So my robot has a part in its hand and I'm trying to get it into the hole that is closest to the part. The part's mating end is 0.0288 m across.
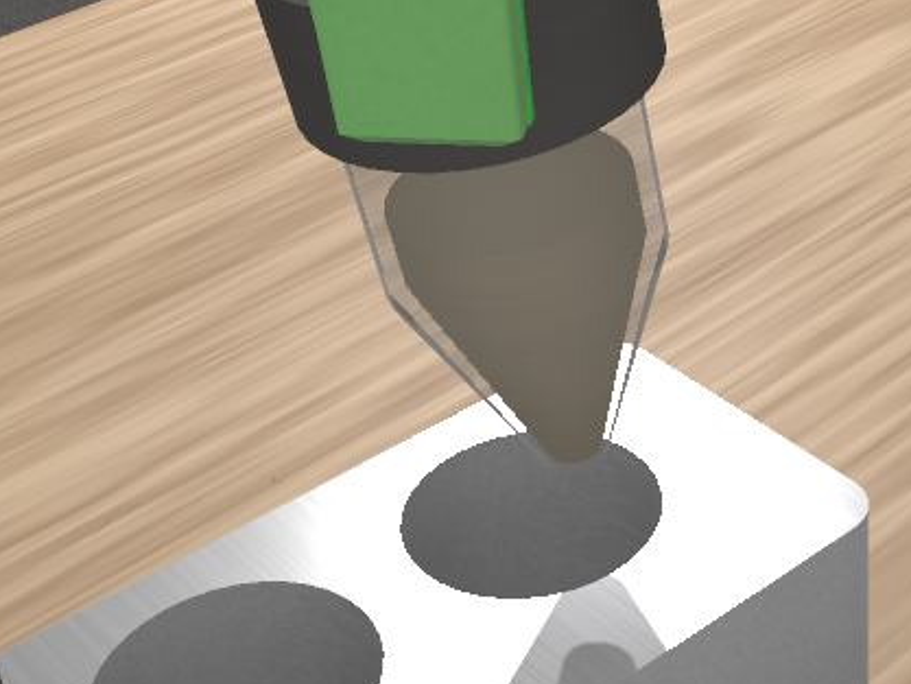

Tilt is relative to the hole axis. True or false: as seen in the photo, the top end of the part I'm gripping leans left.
True
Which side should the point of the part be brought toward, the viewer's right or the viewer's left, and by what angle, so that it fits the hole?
The viewer's left, 5°
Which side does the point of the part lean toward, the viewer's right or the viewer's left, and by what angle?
The viewer's right, 5°
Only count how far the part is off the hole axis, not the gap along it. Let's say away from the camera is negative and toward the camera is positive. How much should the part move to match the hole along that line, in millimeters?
-3.9 mm
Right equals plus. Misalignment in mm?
5.7 mm
